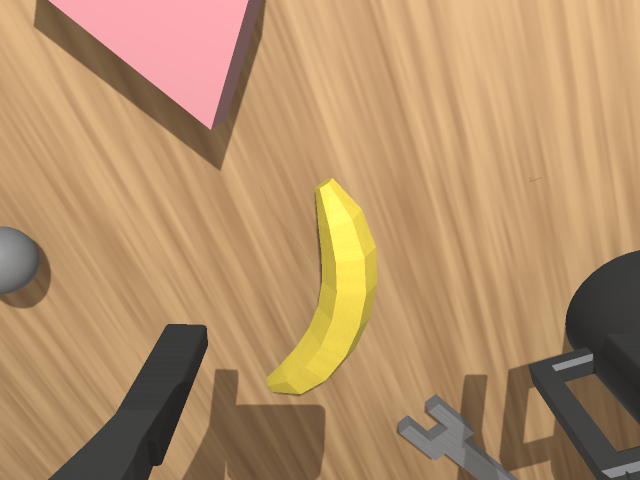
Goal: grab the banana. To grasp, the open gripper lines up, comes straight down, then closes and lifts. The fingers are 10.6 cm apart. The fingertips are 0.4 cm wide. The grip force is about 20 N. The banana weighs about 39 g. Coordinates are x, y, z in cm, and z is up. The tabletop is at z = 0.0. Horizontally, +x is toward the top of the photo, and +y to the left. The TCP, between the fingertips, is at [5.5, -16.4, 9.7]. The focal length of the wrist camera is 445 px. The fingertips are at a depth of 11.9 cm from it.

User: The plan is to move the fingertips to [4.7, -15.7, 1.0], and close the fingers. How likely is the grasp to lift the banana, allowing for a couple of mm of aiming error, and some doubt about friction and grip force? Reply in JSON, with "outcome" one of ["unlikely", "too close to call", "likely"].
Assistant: {"outcome": "too close to call"}
